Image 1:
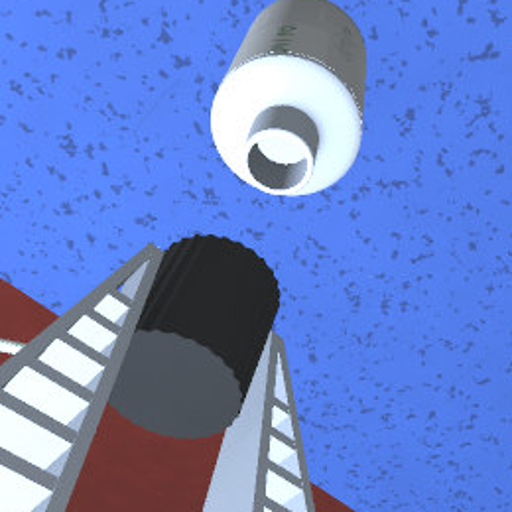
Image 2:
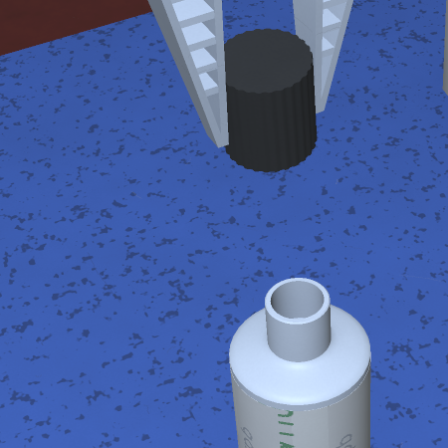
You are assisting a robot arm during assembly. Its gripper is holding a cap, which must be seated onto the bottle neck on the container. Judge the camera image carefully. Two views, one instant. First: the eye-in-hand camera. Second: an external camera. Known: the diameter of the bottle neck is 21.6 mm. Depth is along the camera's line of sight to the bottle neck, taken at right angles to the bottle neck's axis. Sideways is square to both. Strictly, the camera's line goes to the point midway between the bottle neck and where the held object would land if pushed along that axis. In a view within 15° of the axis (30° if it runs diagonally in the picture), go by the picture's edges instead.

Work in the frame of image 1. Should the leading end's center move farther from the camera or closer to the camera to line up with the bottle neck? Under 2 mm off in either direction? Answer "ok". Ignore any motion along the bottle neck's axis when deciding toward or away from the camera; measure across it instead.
Farther
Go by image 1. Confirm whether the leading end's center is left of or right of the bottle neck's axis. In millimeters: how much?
5.2 mm left
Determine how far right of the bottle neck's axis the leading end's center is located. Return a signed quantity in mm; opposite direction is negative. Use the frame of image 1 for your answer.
-5.2
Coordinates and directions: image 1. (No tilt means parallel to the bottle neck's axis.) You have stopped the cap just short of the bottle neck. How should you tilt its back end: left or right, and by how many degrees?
Right, 6°
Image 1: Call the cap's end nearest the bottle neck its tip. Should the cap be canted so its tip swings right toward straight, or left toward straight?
Left
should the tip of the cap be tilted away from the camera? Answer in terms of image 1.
yes
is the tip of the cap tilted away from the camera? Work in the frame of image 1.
no
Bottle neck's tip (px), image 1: (277, 163)
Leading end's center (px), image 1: (218, 287)
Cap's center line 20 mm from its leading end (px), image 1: (187, 349)
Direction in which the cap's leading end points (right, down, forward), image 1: [0.10, -0.58, 0.81]
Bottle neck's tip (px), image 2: (297, 299)
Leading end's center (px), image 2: (270, 139)
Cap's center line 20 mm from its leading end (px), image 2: (265, 88)
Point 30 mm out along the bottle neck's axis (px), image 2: (293, 232)
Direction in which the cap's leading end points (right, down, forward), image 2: [0.03, 0.68, 0.73]
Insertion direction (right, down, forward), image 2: [0.02, 0.76, 0.65]
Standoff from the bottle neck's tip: 69.0 mm
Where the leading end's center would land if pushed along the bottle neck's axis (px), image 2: (280, 305)
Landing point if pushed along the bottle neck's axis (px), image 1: (262, 149)
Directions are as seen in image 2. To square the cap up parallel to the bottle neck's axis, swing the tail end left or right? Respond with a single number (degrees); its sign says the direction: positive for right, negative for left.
1
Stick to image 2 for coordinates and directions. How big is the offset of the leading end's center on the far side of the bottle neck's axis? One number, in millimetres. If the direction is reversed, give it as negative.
-2.3
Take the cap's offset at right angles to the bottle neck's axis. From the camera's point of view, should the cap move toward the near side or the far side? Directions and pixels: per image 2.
Toward the far side.
